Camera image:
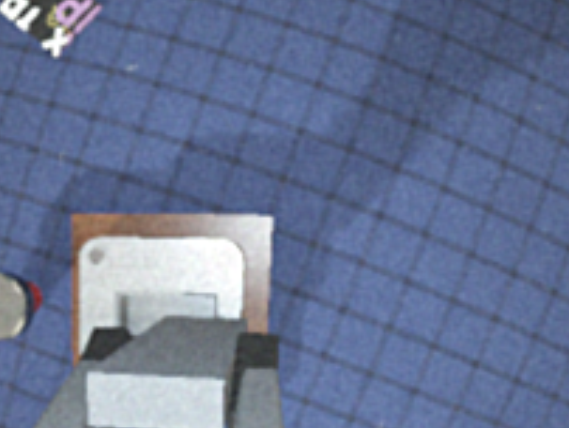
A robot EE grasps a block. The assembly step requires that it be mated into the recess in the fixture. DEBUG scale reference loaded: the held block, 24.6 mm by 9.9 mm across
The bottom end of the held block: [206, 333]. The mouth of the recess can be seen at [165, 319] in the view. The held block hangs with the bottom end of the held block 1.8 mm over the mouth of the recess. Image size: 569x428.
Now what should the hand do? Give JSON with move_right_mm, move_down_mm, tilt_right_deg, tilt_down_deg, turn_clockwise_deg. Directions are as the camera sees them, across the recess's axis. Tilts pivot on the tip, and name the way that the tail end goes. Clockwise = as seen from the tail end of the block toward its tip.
{"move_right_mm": -12.7, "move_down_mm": -3.8, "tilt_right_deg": 0, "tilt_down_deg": 0, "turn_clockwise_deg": 0}
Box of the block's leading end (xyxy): [165, 315, 248, 351]
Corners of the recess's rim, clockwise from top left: [118, 294], [214, 297], [212, 345], [118, 341]
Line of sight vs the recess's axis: 13°
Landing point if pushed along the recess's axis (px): [206, 332]
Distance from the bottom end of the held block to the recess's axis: 13 mm
